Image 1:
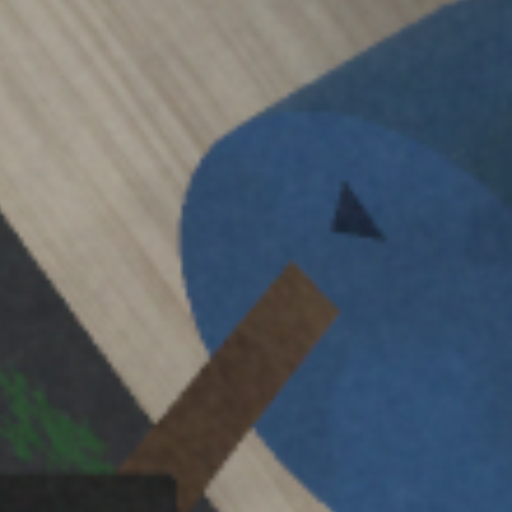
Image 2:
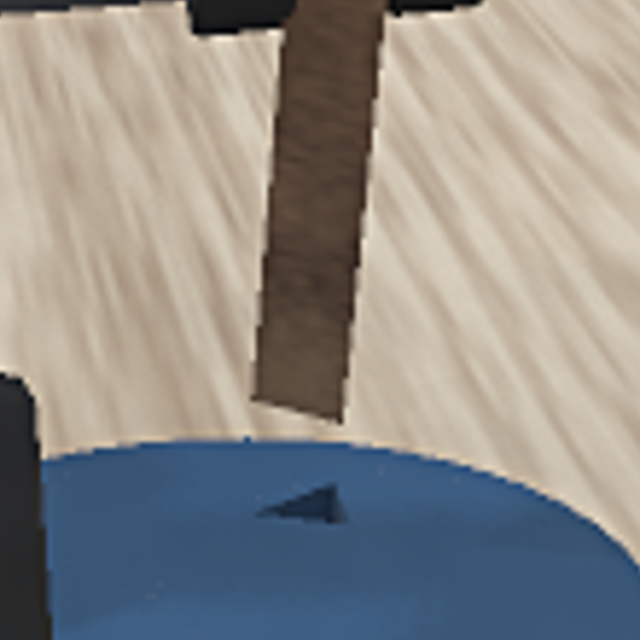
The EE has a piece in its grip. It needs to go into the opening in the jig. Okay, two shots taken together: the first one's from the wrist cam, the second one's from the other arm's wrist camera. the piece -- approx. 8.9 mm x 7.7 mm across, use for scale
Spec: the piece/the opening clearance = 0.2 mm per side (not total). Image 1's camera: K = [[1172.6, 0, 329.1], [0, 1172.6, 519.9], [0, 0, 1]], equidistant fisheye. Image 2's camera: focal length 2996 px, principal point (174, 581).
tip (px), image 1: (304, 293)
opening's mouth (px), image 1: (353, 217)
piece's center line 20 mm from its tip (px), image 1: (219, 398)
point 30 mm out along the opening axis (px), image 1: (194, 337)
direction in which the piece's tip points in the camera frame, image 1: [0.48, -0.72, 0.51]
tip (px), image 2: (306, 399)
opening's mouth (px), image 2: (313, 507)
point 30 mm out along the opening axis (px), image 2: (302, 205)
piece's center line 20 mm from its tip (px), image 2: (325, 204)
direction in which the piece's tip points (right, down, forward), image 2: [-0.06, 0.82, 0.57]
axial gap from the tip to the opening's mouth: 13 mm
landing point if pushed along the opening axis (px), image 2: (311, 525)
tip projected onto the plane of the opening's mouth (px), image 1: (367, 244)
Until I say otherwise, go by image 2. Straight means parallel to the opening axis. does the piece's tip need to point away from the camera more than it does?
no
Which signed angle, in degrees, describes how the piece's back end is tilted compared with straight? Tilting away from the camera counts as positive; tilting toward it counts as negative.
-9°
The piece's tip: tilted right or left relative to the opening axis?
left
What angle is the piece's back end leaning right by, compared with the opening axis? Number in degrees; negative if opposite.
+6
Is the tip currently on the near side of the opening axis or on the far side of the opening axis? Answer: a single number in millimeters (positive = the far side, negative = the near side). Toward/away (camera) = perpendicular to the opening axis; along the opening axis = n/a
-4
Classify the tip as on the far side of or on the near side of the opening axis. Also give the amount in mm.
near side, 4 mm
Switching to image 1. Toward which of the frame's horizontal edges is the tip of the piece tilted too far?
Toward the top edge
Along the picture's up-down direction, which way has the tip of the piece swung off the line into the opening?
Upward
